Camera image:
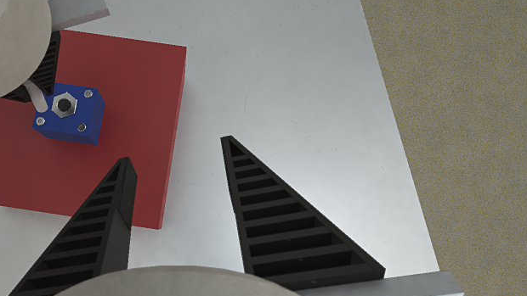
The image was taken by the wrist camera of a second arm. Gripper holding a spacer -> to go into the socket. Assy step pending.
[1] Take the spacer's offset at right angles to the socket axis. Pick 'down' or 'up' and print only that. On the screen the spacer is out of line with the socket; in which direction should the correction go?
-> up
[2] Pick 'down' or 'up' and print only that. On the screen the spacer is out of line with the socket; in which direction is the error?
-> down
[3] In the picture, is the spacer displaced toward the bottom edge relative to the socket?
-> Yes
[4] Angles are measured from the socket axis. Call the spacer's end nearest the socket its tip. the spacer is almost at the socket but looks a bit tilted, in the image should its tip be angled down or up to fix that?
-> its tip should be angled up.
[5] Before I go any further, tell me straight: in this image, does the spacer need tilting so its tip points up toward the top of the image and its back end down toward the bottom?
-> Yes
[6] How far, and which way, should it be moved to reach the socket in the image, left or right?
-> 12.7 mm right
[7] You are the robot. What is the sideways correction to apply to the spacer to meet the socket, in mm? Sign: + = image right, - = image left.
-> +12.7 mm
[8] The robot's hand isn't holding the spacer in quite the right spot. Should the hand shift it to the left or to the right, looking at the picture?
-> It should shift it to the right.
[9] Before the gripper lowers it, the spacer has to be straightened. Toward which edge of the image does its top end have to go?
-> Left
